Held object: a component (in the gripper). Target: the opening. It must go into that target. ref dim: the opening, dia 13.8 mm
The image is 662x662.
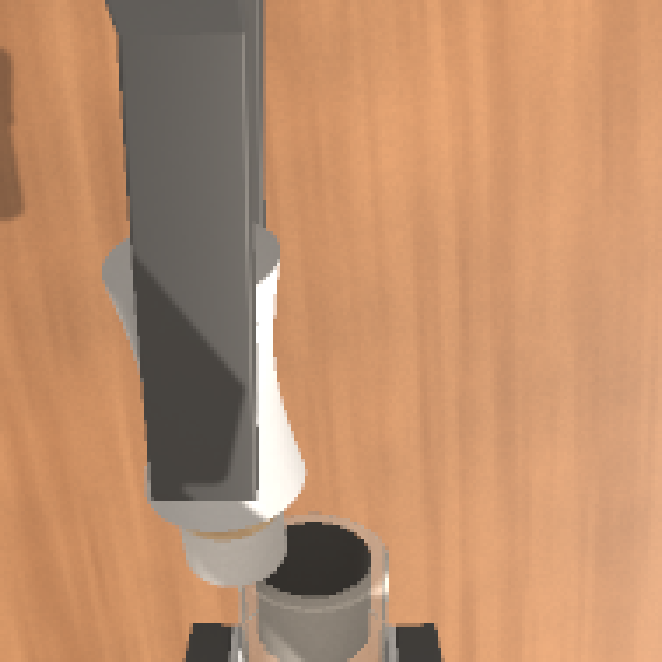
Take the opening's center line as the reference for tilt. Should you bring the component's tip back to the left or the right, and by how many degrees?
The left, 5°
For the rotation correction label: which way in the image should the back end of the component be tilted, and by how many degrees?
Right, 5°
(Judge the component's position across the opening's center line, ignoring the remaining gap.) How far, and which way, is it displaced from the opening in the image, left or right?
9 mm left
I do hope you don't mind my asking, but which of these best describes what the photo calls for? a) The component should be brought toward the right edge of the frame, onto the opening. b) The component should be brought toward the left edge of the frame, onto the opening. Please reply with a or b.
a
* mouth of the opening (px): (313, 558)
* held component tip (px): (237, 553)
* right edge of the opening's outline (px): (371, 556)
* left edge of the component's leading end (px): (189, 557)
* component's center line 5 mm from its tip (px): (231, 521)
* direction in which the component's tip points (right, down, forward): [0.08, 0.82, 0.56]
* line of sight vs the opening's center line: 50 degrees
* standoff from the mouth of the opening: 1 mm
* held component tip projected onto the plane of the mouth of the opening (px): (237, 557)
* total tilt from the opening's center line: 5 degrees
